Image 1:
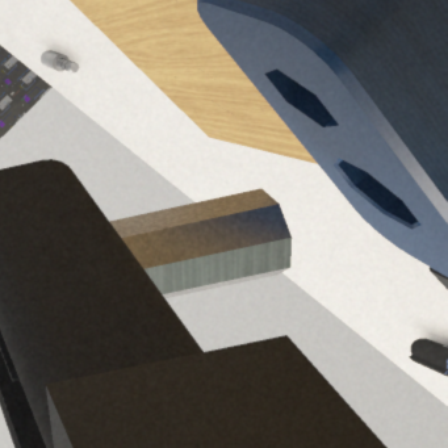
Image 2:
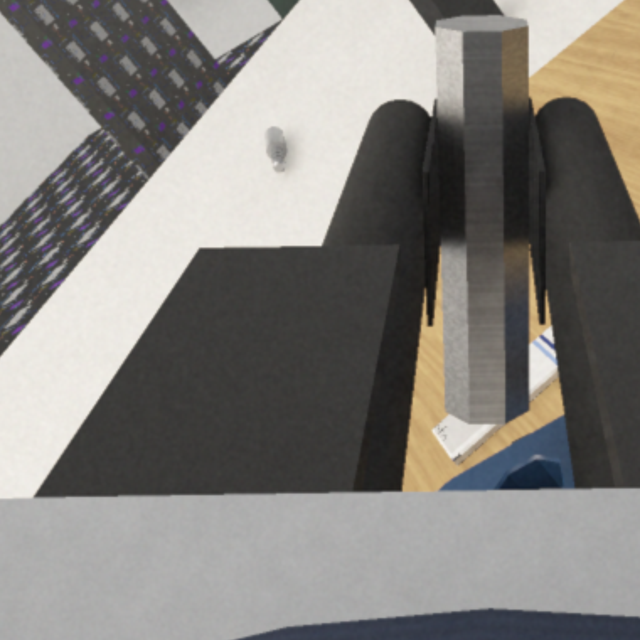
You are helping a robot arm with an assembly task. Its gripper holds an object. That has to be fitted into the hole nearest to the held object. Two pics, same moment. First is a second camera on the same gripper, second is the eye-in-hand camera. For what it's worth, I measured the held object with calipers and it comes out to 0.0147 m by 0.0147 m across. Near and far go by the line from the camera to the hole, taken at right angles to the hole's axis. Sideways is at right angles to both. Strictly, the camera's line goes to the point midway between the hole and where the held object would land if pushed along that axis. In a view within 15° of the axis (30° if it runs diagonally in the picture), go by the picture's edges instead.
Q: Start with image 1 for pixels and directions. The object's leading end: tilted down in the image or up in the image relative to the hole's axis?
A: Down

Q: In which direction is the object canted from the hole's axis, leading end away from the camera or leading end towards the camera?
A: Away

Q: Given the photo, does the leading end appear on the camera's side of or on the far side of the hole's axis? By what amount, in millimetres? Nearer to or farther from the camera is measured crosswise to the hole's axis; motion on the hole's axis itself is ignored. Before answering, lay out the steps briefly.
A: Image 1: leading end at (269, 231), hole at (375, 193)
Image 2: leading end at (487, 402), hole at (524, 492)
Let g be the gap along the axis, d the offset away from image 1's camera, and s the offset downward in image 1
s ≈ -6.6 mm
In image 1 it looks 15.6 mm out along the axis: 0.98 g + 0.22 d = 15.6
In image 2 it looks 5.0 mm across the axis (right is positive): -0.38 d - 0.92 s = 5.0
Solving: g = 15.3 mm, d = 2.8 mm
Answer: Far side, 2.8 mm
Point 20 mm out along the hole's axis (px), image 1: (280, 275)
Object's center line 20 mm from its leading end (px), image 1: (156, 255)
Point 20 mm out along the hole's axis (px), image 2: (460, 415)
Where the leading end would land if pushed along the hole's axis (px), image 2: (534, 460)
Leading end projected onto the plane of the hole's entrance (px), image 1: (339, 169)

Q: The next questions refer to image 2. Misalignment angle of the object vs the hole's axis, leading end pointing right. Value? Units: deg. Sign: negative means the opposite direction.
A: -33

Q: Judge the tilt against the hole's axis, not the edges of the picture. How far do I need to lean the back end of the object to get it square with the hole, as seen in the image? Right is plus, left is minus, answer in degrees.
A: -33°
